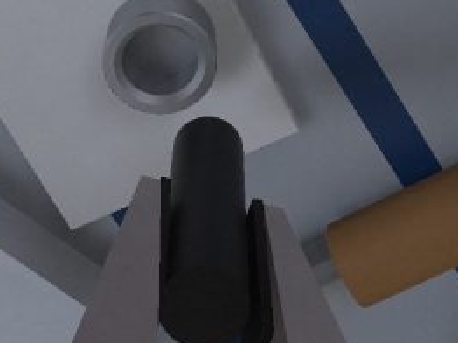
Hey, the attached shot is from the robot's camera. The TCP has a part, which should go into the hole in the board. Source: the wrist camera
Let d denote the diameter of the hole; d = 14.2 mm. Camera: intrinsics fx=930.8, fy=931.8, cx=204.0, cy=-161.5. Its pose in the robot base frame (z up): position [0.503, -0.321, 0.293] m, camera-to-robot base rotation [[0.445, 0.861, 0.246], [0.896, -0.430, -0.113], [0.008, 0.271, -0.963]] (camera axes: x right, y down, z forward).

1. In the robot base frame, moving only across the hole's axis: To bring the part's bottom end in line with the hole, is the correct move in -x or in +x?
-x
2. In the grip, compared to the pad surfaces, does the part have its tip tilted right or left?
Right
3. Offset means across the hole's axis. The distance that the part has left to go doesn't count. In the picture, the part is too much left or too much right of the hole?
Too much right
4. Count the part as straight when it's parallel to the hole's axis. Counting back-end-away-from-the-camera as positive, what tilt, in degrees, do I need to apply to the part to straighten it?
5.2 degrees
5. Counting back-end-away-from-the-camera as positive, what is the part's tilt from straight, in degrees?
-5.2 degrees
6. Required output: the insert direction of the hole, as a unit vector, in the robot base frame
[0.00, 0.00, -1.00]
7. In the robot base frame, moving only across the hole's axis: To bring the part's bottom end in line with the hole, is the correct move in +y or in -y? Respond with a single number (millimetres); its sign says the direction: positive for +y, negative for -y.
-3
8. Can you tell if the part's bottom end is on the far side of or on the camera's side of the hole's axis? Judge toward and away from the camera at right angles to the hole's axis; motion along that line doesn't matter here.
Far side
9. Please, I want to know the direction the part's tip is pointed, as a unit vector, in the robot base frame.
[0.09, -0.02, -1.00]
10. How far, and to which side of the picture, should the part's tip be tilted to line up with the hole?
1.7° to the left
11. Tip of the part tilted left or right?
Right
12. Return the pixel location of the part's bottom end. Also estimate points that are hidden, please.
(208, 149)
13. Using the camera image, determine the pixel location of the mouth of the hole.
(159, 64)
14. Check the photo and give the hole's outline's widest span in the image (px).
77
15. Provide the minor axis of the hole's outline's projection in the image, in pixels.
69
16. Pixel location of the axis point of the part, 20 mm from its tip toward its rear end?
(206, 214)
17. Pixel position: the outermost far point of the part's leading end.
(207, 181)
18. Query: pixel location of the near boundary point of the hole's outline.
(160, 29)
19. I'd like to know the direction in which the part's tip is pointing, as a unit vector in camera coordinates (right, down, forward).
[0.02, -0.18, 0.98]
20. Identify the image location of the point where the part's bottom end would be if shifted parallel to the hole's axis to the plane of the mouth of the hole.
(207, 118)
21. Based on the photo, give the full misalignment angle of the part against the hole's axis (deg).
5.4
